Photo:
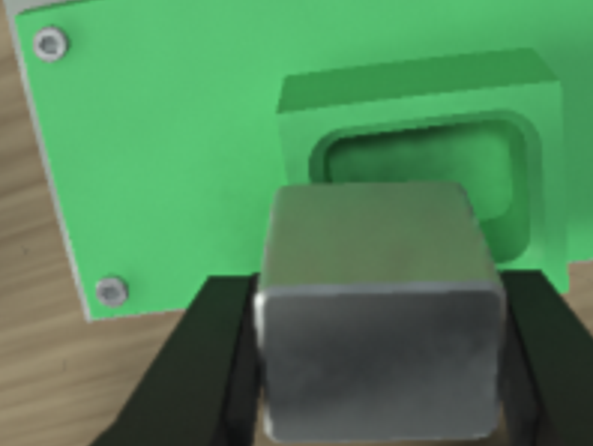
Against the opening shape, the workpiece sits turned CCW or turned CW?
CW

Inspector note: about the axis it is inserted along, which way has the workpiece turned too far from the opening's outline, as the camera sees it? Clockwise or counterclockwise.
clockwise

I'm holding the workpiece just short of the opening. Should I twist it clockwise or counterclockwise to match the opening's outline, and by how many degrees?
Counterclockwise, 6 degrees.

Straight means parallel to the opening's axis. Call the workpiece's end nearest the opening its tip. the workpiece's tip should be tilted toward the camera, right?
yes

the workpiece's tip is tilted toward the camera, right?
no

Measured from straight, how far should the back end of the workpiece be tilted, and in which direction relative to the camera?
2°, away from the camera

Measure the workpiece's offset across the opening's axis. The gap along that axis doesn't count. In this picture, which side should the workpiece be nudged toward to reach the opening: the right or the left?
It should be nudged toward the right.
